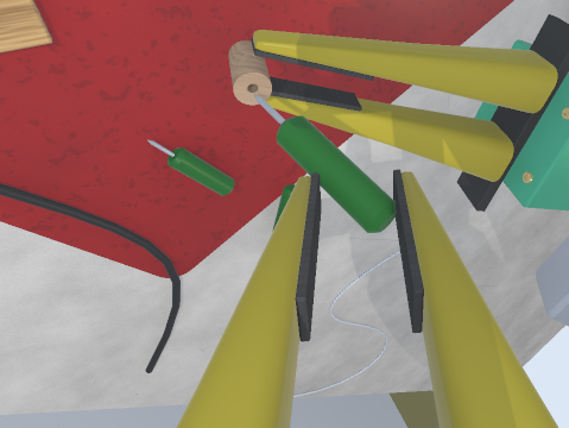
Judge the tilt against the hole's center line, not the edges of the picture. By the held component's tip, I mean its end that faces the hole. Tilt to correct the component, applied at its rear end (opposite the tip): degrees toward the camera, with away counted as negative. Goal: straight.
20°
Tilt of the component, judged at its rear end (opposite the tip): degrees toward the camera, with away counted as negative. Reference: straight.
-20°
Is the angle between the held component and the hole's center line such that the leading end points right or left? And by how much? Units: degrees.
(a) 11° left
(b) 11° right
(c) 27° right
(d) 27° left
d
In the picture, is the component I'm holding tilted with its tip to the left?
Yes
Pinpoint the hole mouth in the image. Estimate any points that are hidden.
(252, 89)
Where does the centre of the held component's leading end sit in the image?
(254, 94)
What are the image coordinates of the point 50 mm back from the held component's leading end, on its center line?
(370, 206)
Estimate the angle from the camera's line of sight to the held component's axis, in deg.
55°
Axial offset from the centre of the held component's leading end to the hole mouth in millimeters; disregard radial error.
3.6 mm
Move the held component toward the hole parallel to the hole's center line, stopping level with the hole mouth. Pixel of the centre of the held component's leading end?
(252, 88)
